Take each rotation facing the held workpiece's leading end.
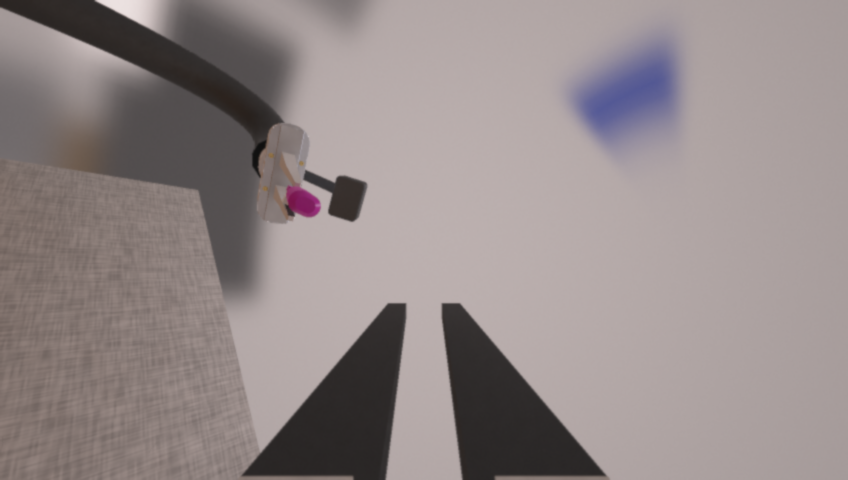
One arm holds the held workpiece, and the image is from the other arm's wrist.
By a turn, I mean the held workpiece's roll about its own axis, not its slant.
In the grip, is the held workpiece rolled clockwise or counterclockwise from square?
Clockwise
